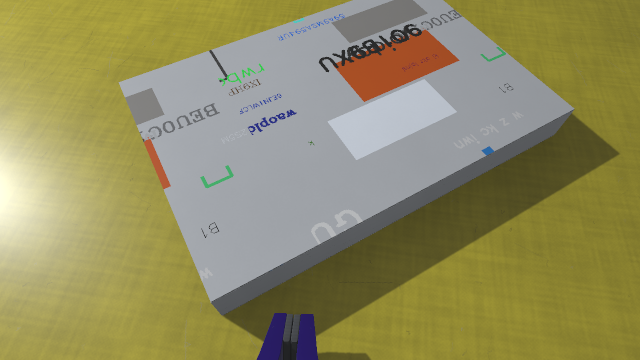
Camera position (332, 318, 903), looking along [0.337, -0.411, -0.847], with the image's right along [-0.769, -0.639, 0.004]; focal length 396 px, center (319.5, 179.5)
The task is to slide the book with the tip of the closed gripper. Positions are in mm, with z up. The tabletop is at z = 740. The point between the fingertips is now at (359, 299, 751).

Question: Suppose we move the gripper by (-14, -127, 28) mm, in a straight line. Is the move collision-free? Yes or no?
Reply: Yes
